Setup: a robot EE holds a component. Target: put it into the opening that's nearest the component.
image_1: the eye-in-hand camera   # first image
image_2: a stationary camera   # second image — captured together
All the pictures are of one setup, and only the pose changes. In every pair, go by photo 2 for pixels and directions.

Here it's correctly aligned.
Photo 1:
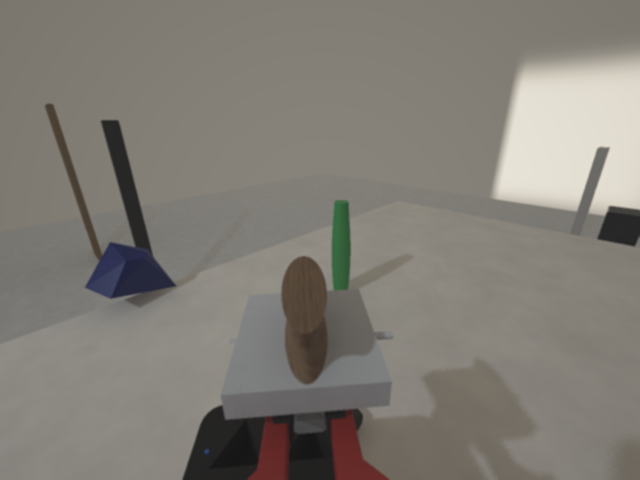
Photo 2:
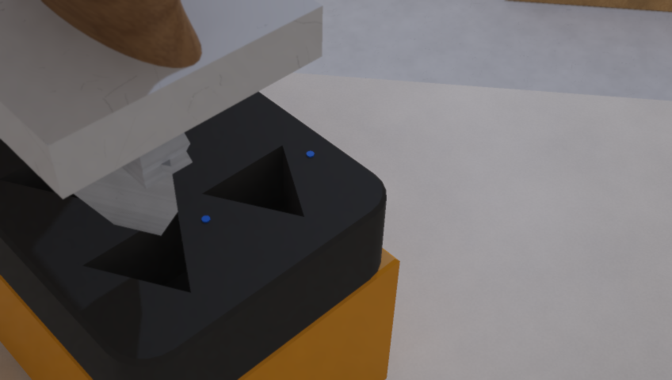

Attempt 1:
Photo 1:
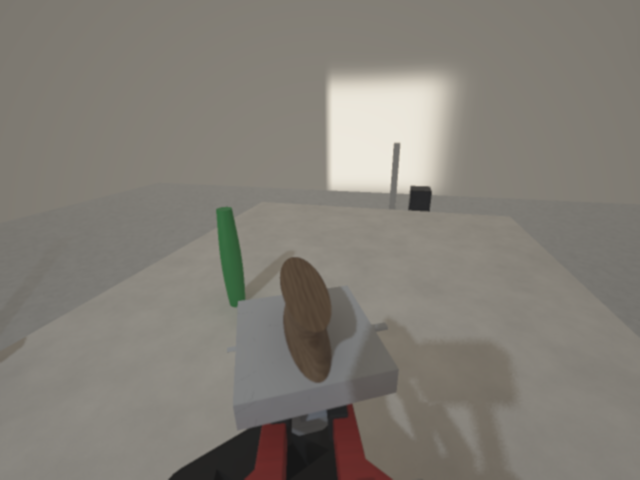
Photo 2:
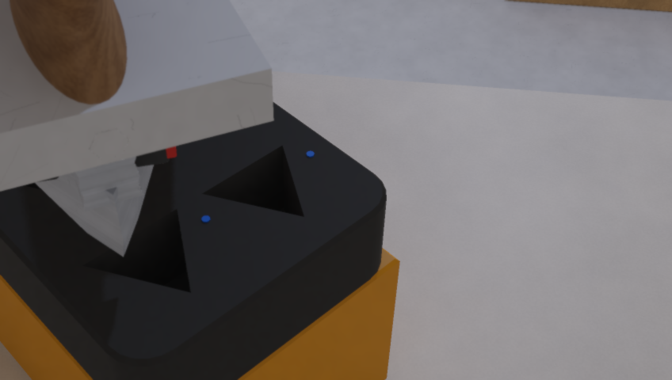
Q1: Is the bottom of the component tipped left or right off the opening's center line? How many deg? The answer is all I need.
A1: 0°
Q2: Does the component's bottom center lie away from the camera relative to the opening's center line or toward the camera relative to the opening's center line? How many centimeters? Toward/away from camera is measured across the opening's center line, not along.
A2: Toward, 0.35 cm
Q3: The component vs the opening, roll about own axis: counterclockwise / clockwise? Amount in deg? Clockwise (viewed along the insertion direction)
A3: Clockwise, 21°
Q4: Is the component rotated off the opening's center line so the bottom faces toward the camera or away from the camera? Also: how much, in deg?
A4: 0°
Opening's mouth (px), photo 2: (150, 254)
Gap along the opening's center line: 1.19 cm
